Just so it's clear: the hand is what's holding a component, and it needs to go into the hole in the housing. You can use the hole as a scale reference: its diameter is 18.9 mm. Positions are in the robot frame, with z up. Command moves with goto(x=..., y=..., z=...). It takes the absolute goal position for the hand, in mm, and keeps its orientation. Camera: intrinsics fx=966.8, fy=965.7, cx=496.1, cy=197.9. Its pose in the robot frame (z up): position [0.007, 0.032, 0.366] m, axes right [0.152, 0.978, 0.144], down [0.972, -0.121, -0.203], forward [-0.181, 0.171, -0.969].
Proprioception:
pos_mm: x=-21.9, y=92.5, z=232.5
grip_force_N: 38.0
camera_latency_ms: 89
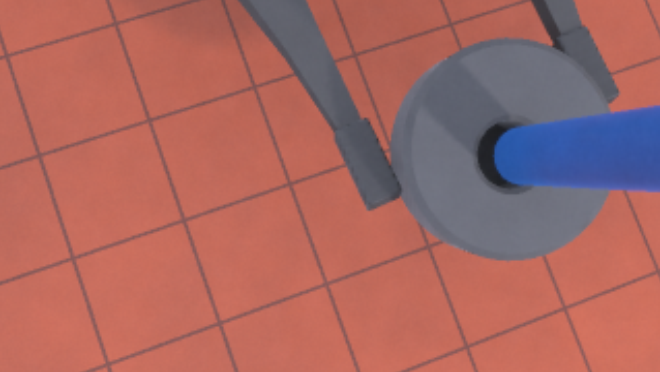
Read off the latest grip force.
38.0 N

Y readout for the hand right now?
92.5
